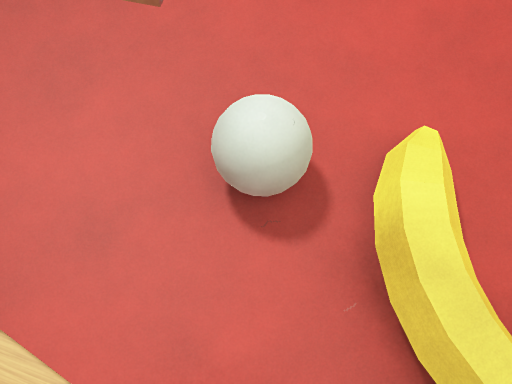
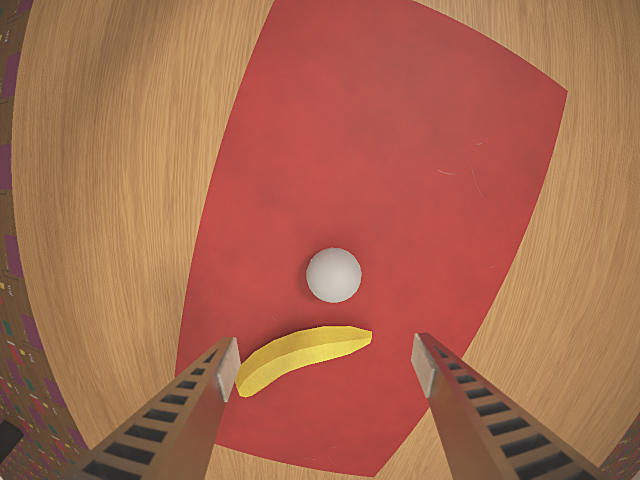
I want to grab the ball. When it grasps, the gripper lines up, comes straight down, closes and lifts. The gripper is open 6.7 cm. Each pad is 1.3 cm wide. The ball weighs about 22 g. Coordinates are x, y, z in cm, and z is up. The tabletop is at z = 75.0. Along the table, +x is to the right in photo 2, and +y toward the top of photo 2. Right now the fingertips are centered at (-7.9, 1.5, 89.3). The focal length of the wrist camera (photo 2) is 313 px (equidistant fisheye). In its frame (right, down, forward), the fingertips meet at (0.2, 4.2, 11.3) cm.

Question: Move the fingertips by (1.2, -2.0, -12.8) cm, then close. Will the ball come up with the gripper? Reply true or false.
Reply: true
